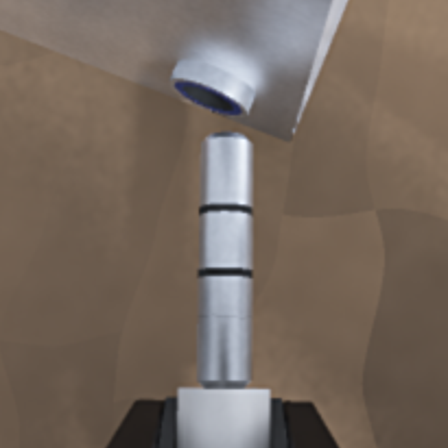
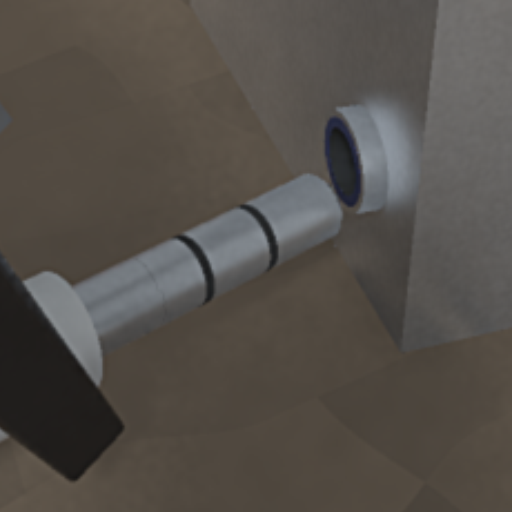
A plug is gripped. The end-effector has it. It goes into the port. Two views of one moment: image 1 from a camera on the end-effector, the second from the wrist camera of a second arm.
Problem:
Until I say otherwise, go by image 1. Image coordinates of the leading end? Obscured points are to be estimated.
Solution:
[226, 137]

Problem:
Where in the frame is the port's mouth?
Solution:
[208, 98]

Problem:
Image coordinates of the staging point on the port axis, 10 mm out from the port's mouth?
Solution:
[176, 172]

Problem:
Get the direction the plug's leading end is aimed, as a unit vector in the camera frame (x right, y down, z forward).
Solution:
[0.01, -0.97, 0.26]

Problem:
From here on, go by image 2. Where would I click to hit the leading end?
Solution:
[324, 202]

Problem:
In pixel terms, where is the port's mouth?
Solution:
[342, 161]

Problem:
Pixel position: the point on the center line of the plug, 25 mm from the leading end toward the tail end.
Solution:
[115, 307]

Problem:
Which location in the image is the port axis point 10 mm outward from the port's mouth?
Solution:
[247, 178]

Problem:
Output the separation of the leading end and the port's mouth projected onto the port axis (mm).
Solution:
3.4 mm

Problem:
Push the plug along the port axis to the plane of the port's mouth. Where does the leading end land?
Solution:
[356, 196]

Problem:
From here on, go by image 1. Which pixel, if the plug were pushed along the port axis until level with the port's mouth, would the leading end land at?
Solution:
[236, 112]

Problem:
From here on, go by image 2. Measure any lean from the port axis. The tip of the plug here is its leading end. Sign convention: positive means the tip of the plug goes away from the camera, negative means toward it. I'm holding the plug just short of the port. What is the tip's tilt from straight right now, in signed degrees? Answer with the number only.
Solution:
18

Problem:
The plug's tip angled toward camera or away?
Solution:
away

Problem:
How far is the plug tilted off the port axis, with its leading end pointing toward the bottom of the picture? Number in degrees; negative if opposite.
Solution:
-12

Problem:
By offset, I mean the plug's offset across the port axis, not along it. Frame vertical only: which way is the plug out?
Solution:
Toward the bottom

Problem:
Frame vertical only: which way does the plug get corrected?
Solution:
Toward the top

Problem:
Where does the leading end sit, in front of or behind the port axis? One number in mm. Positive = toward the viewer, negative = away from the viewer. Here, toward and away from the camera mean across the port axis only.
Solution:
2.0

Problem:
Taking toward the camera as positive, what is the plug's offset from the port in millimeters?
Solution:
2.0 mm
